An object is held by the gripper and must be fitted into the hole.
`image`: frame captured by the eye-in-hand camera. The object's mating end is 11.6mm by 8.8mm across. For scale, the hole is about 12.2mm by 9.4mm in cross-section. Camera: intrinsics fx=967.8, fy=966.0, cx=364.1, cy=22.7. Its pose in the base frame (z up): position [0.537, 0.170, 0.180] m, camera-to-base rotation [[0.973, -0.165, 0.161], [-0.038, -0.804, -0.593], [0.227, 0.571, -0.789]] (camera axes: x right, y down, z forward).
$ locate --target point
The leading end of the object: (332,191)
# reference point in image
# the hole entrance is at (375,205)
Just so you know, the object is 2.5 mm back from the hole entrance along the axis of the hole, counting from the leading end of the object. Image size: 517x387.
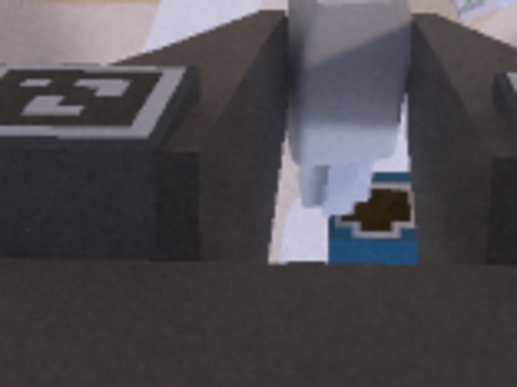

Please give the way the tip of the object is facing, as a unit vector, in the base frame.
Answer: [-0.11, -0.99, -0.11]
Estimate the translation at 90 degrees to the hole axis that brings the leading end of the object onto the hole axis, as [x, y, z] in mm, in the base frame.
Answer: [7.4, -0.6, 2.7]
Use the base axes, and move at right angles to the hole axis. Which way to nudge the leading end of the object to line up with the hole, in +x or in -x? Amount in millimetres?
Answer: 7 mm +x
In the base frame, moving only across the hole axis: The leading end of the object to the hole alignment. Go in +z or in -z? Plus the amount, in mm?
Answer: 3 mm +z
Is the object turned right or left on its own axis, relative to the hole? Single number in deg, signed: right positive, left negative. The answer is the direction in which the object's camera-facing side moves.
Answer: 12
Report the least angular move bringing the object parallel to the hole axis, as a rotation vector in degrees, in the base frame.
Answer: [-1, 0, 4]
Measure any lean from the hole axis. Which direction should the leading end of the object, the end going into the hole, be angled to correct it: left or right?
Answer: right
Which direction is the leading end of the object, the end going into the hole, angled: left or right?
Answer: left
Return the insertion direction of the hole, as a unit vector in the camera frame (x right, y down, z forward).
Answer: [-0.02, 0.75, 0.66]
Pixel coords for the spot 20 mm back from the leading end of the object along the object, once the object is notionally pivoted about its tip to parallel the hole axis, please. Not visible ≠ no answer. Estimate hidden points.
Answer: (332,113)
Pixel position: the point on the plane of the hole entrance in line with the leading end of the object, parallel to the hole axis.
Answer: (332,200)
